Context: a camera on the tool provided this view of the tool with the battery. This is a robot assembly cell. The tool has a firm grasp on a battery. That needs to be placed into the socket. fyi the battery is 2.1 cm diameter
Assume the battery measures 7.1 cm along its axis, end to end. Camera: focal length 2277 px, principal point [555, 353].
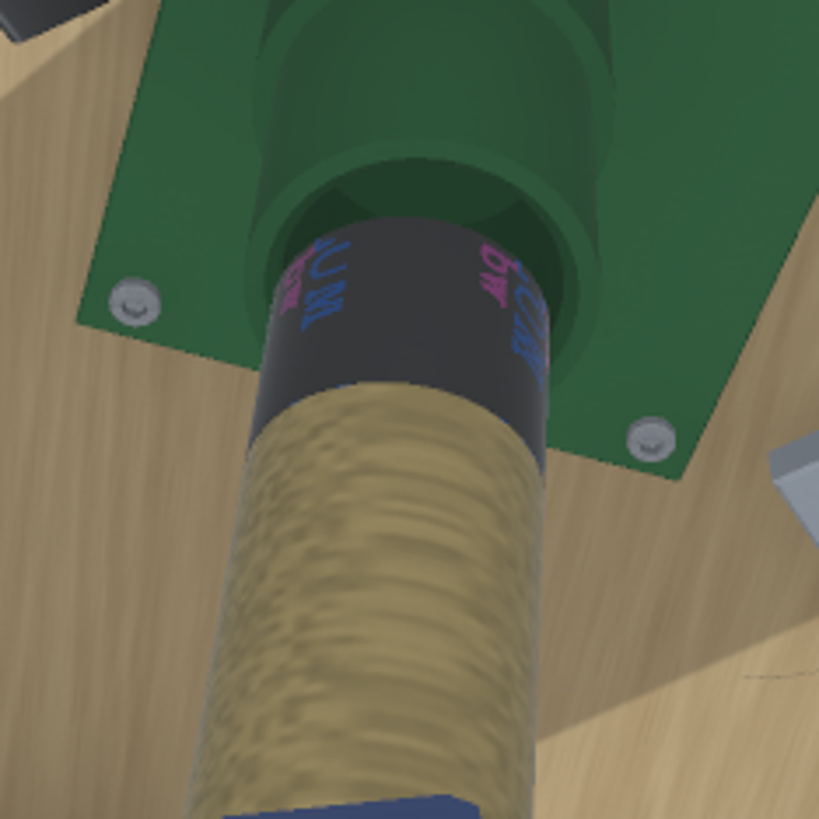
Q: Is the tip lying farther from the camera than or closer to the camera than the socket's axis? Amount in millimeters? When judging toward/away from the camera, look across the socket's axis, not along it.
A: Farther, 1.1 mm
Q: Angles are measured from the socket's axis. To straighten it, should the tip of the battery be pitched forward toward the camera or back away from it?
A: The tip should be pitched back away from the camera.
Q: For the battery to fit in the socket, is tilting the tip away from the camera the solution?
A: Yes
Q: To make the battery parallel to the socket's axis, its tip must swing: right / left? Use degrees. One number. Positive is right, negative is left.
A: -1
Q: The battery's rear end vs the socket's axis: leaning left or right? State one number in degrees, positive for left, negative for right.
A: 1
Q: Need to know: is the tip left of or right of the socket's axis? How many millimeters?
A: Left, 0.7 mm
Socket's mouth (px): [422, 293]
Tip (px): [411, 322]
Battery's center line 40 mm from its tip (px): [367, 743]
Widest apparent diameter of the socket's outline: 284 px
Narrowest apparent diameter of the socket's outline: 233 px
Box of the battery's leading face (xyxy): [273, 213, 549, 422]
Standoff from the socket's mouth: 2.4 mm
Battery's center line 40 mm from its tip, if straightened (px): [384, 696]
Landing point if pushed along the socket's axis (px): [412, 304]
